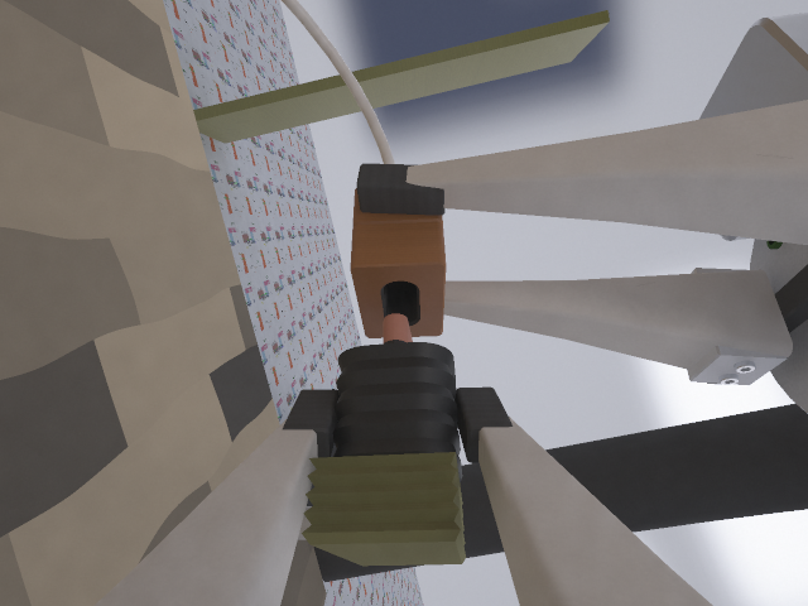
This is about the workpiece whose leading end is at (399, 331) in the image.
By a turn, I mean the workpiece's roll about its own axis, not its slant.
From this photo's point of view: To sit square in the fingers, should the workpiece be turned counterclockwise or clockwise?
clockwise
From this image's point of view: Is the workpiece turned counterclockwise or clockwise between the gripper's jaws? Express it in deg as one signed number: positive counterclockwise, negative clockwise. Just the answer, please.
8
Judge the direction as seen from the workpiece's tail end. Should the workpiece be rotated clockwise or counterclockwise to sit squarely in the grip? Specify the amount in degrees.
clockwise, 8°
